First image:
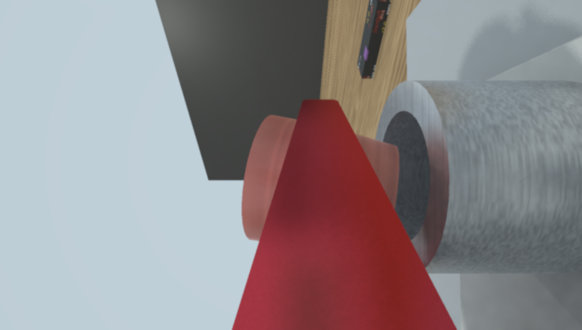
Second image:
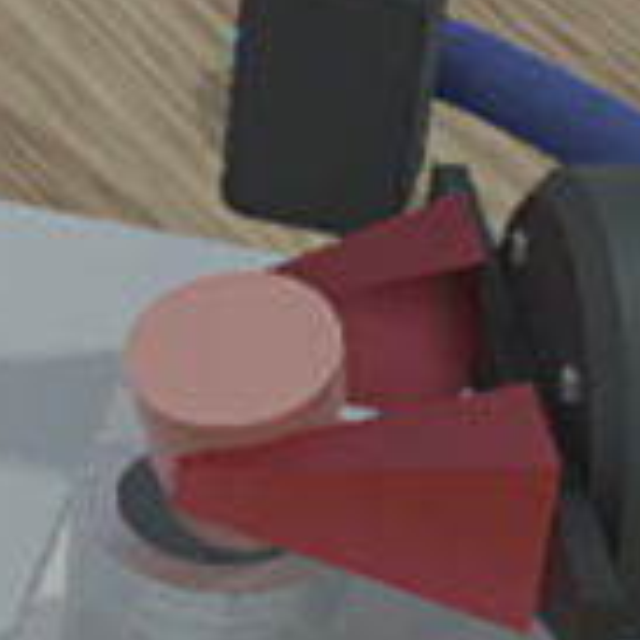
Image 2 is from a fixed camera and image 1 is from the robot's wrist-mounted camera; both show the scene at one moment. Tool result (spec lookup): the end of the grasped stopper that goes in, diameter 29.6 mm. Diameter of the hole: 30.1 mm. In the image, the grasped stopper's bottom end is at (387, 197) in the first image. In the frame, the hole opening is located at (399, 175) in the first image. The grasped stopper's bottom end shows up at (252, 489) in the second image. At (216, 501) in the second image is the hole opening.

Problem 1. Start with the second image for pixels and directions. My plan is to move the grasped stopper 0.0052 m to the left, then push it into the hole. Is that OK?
No. Tilt the grasped stopper's tail end 10 degrees to the right and 10 degrees away from the viewer, pivoting on its leading end. Then make that move, and guide it straight in.
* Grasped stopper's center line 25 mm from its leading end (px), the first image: (283, 180)
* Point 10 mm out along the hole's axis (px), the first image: (356, 175)
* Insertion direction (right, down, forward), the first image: [1.00, 0.00, 0.00]
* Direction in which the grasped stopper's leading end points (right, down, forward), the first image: [0.97, 0.15, -0.20]
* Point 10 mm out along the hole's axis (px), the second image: (222, 448)
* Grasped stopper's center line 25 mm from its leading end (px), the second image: (235, 370)
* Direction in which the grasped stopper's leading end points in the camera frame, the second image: [0.13, 0.72, 0.68]
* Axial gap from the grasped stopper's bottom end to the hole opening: 0.0031 m
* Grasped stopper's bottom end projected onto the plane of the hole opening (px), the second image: (250, 506)
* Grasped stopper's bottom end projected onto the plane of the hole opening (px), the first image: (400, 197)
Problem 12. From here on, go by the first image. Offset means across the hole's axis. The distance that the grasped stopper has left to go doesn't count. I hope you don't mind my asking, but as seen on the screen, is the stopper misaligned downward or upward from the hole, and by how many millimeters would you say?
Downward, 5.2 mm
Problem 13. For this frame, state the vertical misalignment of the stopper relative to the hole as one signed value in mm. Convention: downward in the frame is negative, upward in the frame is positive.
-5.2 mm
